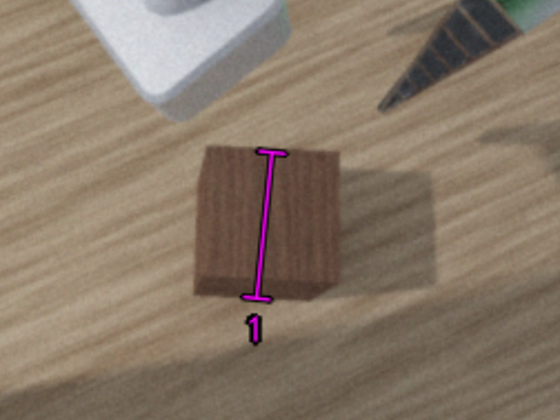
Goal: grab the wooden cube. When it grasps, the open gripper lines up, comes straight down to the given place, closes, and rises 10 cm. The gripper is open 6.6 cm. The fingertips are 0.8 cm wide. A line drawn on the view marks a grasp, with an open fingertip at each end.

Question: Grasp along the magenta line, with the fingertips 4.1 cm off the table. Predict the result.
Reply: It's held firmly, and lifts cleanly.
